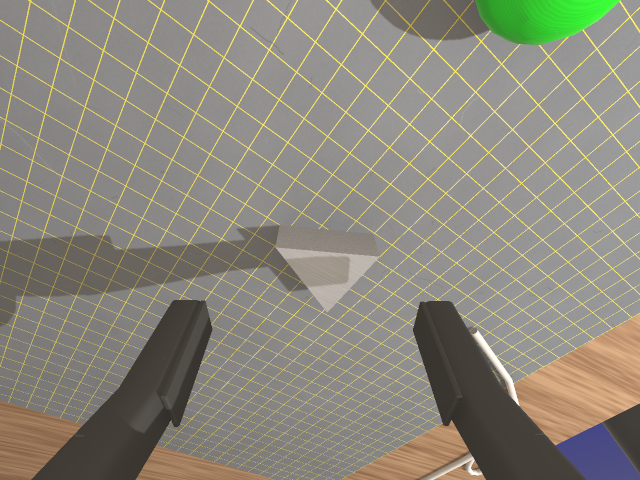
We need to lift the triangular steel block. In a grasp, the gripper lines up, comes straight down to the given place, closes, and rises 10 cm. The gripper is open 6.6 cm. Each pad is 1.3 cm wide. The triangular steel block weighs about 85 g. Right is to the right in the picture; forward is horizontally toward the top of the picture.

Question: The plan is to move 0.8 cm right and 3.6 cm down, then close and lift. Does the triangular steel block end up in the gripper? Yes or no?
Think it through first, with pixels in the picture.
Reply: Open fingertips: (252, 248) and (411, 250)
Their height above the table: 0.8 cm
Way in: clear.
The fingers overlap it by 0.8 cm from their tips.
Width at the pads: 3.8 cm
Once gripped, the pads press on it about 15° from head-on.
Weight: about 85 g
Center of mass: (327, 261), 0.7 cm horizontally from the middle of where it's gripped
The pads can hold that.
Answer: Yes
